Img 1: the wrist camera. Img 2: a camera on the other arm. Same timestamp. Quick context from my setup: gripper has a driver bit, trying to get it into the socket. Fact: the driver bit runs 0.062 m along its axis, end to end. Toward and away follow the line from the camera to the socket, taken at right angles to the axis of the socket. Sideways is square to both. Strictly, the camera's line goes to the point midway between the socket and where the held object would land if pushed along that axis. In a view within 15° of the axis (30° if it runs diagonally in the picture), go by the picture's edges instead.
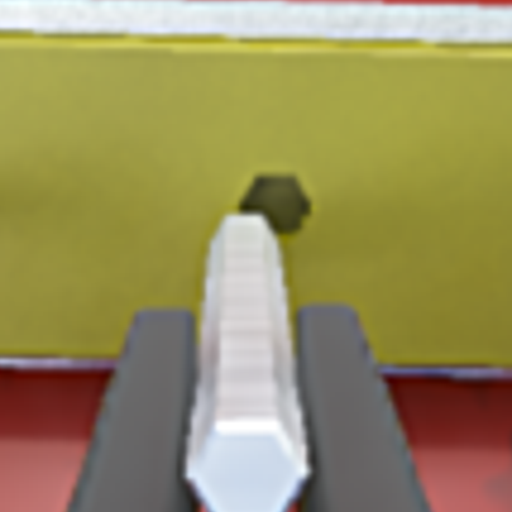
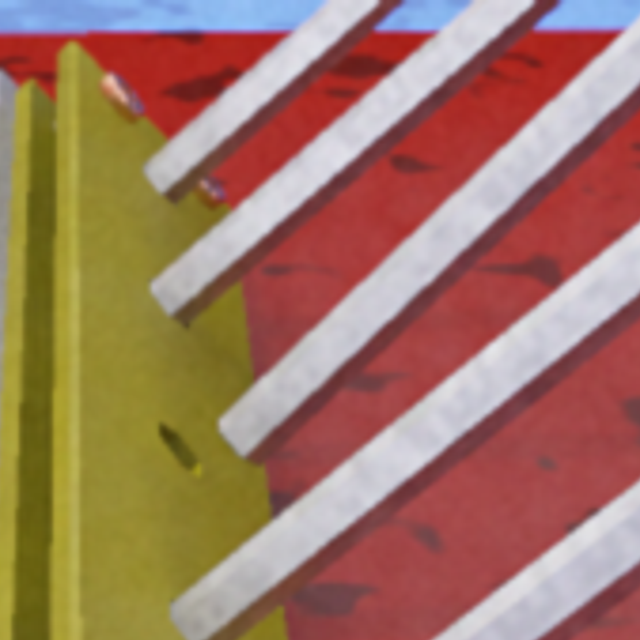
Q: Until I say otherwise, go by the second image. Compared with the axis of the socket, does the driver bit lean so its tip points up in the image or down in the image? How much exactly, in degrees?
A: Down, 4 degrees
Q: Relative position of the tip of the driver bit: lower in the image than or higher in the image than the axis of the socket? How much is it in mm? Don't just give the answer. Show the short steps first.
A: Tip at (237, 445), socket at (180, 449)
Gap along the axis ≈ 3.6 mm
Pushed straight in, it lands at (198, 478)
Its miss has a component of 33.3 px down in the image
Scale that way ≈ 14.48 px/mm
Offset = 33.3 / 14.48 = 2.3 mm
So: Lower, 2.3 mm
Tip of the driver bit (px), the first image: (244, 243)
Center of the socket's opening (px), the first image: (275, 207)
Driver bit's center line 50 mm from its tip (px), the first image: (246, 407)
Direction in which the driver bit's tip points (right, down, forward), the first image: [-0.05, 0.04, 1.00]
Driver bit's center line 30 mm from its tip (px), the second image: (564, 136)
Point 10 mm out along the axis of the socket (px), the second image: (288, 358)
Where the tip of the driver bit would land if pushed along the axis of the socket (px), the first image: (245, 233)
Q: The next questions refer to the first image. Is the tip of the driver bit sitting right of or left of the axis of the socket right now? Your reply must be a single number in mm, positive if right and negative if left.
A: -2.0
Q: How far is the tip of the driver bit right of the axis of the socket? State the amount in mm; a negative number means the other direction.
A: -2.0
